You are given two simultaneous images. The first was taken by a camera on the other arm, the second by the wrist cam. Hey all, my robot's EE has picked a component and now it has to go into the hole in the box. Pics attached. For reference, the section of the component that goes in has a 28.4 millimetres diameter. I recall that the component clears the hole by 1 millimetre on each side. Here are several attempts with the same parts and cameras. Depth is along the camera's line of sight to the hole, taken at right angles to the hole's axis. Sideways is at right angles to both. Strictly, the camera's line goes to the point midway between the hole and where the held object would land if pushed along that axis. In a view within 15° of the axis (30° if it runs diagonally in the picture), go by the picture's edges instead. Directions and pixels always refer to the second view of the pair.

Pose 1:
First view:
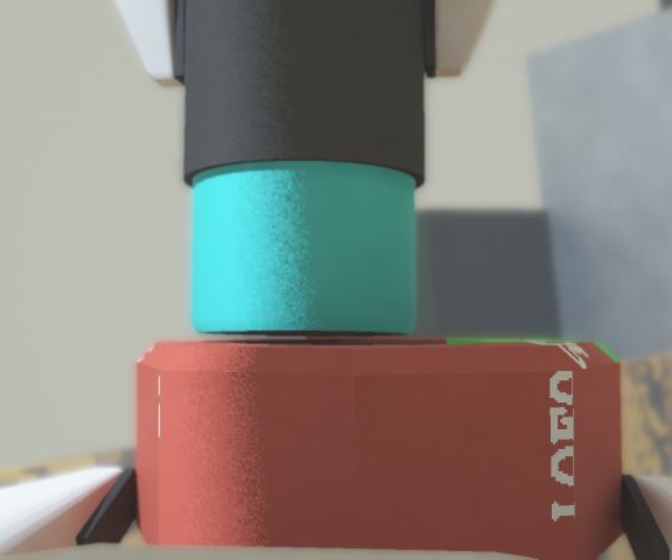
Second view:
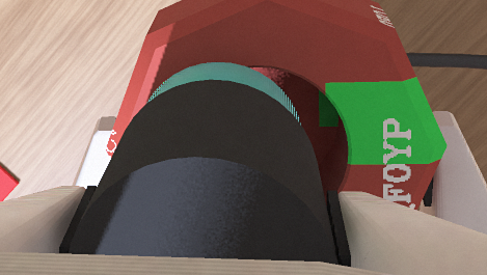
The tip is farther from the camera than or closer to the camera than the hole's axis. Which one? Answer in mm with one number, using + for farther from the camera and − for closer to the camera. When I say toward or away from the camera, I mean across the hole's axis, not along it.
-2.0
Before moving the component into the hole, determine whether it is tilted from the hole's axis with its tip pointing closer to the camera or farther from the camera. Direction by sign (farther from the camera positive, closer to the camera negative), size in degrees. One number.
3.0
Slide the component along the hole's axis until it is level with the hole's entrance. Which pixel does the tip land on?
(219, 138)
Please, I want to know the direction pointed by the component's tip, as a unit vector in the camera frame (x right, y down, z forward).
[0.13, -0.17, 0.98]

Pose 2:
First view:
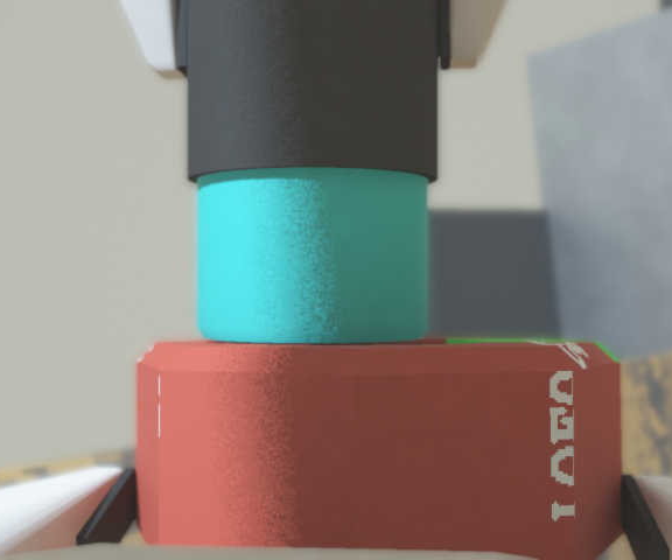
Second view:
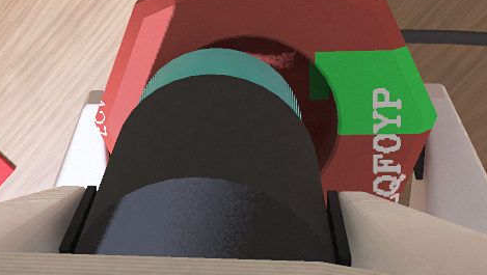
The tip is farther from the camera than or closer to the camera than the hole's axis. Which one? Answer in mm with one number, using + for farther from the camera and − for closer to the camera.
0.6
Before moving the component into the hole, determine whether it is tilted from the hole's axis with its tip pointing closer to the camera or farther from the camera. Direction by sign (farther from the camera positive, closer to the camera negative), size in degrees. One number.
-1.5
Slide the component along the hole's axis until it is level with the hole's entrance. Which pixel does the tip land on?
(218, 123)
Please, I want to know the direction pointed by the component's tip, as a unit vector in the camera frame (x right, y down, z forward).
[0.13, -0.25, 0.96]

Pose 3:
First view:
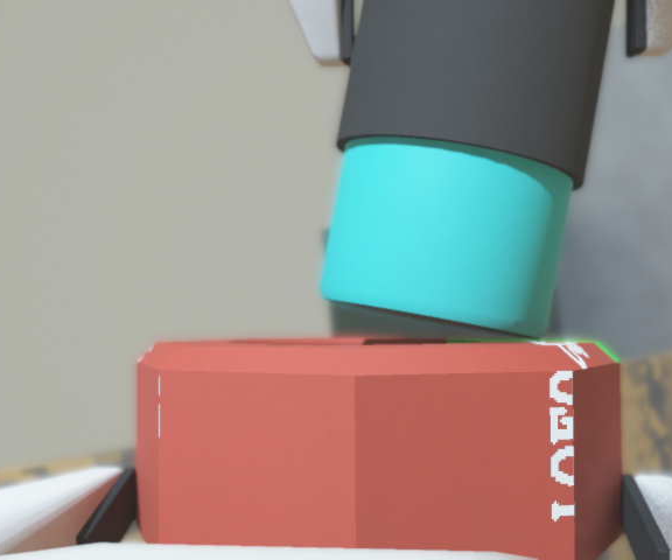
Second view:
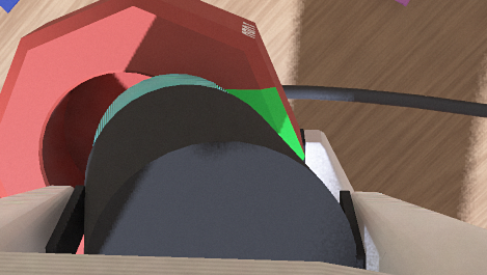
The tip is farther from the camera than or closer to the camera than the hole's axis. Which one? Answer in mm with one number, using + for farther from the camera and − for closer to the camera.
-5.0
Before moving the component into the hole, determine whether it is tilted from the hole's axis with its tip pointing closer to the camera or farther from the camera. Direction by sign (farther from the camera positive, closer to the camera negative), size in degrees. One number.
5.8
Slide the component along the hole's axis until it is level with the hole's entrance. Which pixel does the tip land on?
(175, 148)
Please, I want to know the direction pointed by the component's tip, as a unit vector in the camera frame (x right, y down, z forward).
[-0.05, -0.10, 0.99]

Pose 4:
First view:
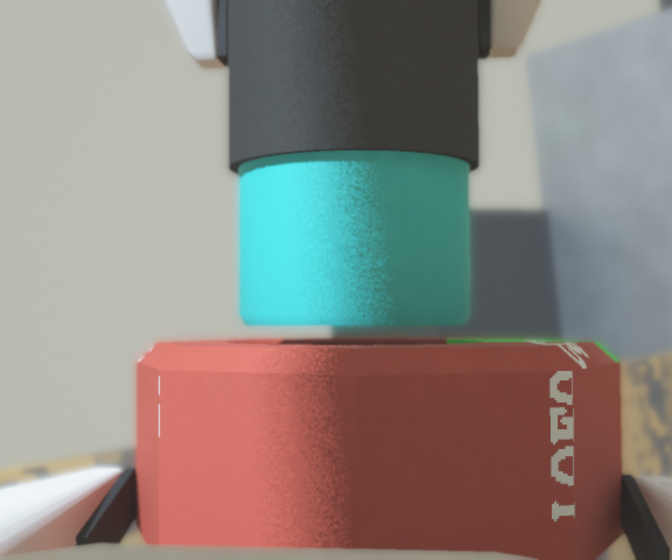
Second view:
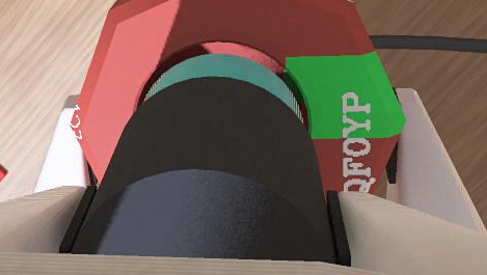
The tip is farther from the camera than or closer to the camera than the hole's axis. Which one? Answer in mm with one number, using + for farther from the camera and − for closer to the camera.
0.0
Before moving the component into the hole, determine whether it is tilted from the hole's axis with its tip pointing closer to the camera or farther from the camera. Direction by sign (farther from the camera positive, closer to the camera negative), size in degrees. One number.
0.0
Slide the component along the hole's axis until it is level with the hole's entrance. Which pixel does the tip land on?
(220, 126)
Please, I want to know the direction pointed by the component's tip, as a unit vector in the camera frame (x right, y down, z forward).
[0.14, -0.22, 0.97]

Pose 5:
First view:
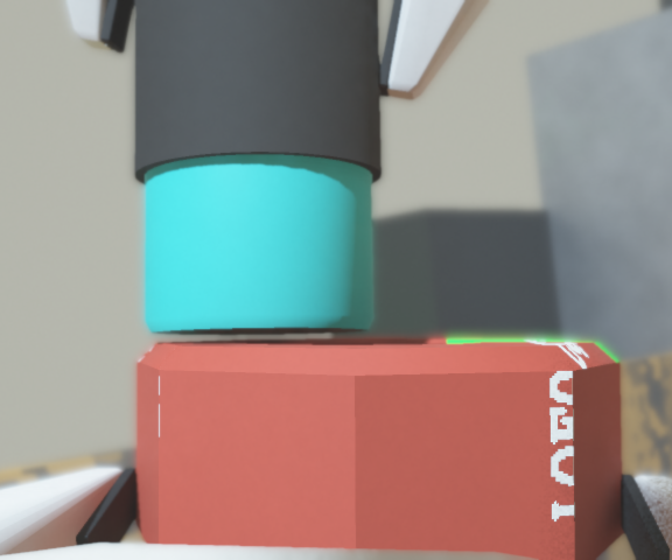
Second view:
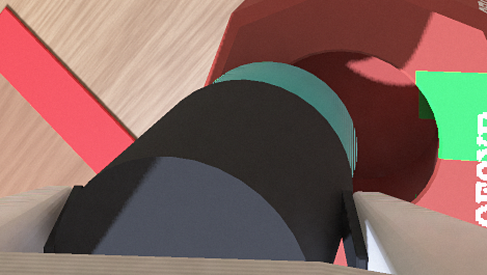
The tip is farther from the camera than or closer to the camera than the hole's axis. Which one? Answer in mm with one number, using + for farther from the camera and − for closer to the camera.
4.8
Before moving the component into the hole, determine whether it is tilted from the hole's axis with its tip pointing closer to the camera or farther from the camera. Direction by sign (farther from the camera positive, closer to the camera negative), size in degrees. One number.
2.5
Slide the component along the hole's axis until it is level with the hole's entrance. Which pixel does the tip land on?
(274, 138)
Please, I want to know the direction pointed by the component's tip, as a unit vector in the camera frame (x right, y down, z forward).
[0.34, -0.17, 0.92]
